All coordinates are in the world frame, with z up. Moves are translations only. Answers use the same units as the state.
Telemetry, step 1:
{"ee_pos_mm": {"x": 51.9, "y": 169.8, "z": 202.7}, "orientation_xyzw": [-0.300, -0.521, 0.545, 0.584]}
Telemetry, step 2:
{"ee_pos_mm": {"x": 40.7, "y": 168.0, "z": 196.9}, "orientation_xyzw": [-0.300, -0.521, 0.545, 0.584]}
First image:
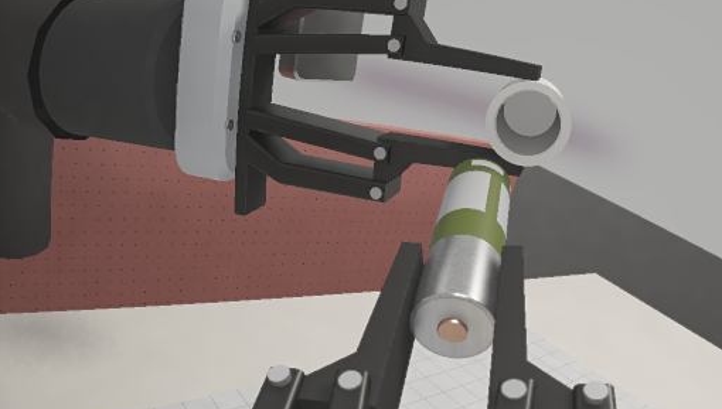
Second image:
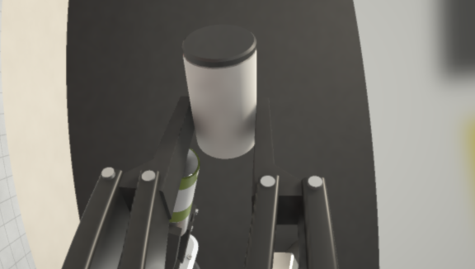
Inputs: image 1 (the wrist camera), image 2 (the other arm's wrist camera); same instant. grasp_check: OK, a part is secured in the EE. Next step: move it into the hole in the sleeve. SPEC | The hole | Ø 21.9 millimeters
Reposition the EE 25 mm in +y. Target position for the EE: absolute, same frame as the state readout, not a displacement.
{"x": 40.7, "y": 193.0, "z": 196.9}
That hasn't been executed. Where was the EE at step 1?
{"x": 51.9, "y": 169.8, "z": 202.7}
